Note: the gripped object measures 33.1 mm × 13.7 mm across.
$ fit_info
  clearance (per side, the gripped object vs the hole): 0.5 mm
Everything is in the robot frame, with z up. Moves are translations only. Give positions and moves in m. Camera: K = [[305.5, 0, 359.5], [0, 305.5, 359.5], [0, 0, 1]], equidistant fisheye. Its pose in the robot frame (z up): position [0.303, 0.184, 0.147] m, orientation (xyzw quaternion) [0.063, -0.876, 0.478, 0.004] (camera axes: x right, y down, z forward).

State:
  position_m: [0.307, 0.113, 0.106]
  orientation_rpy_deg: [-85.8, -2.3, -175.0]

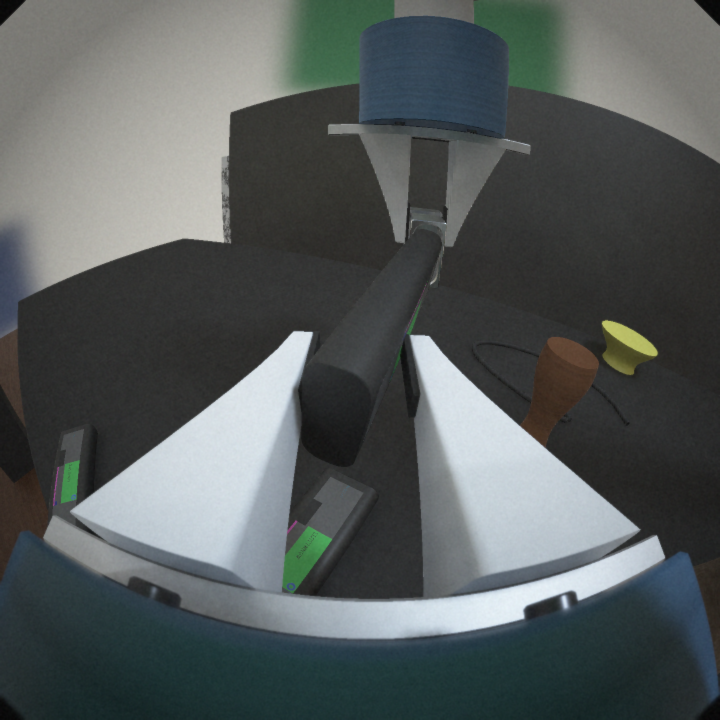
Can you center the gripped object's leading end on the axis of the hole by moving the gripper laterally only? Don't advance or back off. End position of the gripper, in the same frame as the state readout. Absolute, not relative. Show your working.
Now at [0.307, 0.113, 0.106]
Move by [-0.006, 0.000, -0.005]
x: 0.307 - 0.006 = 0.301
y: 0.113 + 0.000 = 0.113
z: 0.106 - 0.005 = 0.101
So: [0.301, 0.113, 0.101]
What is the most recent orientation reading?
[-85.8, -2.3, -175.0]
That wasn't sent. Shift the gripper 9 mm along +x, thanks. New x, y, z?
[0.316, 0.113, 0.106]
